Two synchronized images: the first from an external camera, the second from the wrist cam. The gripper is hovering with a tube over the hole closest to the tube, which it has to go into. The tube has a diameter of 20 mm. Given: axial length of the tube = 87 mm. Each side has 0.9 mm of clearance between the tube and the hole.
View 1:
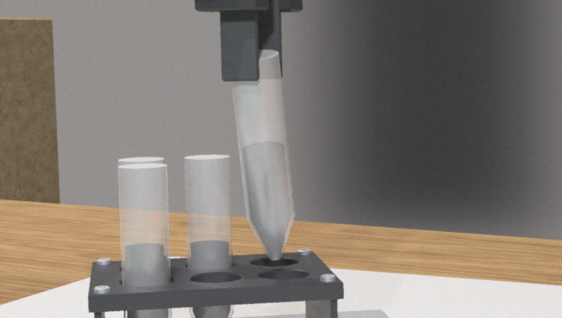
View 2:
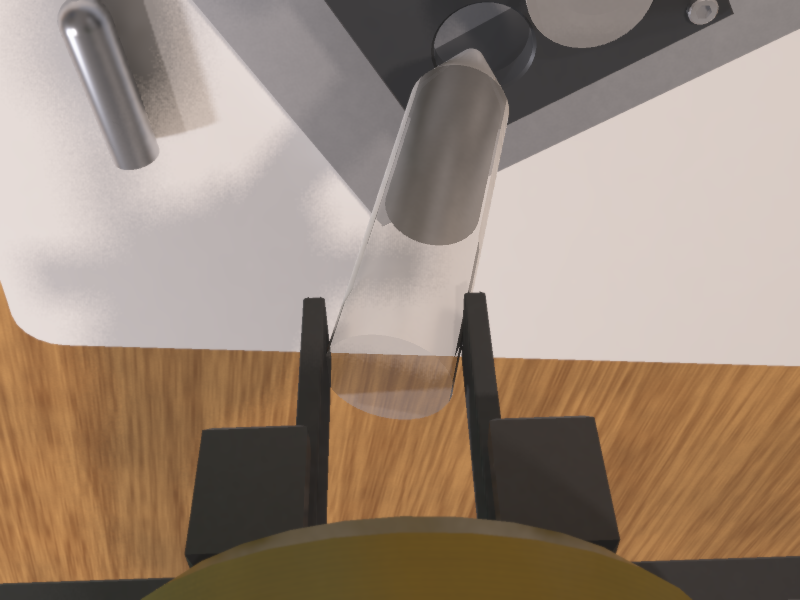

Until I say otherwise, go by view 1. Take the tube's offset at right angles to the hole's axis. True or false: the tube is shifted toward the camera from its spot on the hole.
True

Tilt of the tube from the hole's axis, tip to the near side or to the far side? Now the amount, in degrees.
12.2 deg to the far side

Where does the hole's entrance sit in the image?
(283, 273)

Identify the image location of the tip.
(275, 258)

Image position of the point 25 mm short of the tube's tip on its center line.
(269, 202)

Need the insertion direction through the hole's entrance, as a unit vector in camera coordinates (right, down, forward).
[0.02, 1.00, 0.10]

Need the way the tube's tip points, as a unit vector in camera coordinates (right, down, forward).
[0.10, 0.95, 0.30]

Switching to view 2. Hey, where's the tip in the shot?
(472, 58)

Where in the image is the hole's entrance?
(483, 49)

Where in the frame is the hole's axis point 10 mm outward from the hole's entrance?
(487, 75)

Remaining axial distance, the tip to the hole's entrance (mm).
7.3 mm

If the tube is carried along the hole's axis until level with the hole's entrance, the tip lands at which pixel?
(469, 40)

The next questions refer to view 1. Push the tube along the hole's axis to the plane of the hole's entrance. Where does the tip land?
(275, 275)
